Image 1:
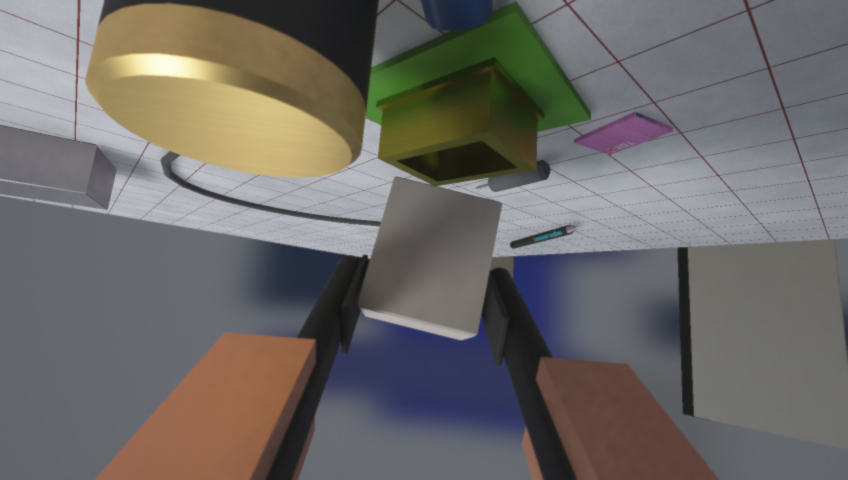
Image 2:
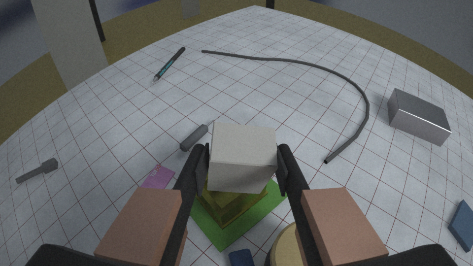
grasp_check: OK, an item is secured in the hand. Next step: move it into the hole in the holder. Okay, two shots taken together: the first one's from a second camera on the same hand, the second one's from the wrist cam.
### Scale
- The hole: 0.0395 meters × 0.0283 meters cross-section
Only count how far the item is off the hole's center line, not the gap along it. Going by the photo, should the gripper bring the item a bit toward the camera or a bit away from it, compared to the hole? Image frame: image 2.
A bit away from the camera, 4.3 mm.

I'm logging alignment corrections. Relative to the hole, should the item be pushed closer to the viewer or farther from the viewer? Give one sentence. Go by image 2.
It should be pushed farther from the viewer.

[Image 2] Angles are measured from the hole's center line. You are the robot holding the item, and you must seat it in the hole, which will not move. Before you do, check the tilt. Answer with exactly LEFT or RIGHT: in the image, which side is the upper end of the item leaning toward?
RIGHT

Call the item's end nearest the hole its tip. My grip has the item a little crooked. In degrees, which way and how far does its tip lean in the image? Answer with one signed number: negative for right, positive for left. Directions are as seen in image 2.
8.7°

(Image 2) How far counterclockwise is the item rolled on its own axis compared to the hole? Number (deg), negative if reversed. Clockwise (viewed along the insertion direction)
-40.8

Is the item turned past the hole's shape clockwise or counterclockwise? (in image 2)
clockwise

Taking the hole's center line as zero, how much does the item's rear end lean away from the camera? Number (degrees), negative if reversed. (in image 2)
-8.2

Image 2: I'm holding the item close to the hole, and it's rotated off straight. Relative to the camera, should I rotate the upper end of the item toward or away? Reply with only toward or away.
away
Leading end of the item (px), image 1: (444, 203)
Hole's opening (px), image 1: (456, 164)
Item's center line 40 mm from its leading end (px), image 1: (419, 306)
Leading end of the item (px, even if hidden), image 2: (234, 175)
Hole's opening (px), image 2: (229, 182)
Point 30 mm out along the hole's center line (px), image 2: (228, 161)
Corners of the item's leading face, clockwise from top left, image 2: (210, 158), (257, 162), (258, 193), (208, 189)
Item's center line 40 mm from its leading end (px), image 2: (243, 148)
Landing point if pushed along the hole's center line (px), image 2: (234, 186)
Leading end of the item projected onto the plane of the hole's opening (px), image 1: (447, 159)

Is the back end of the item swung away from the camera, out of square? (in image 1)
No
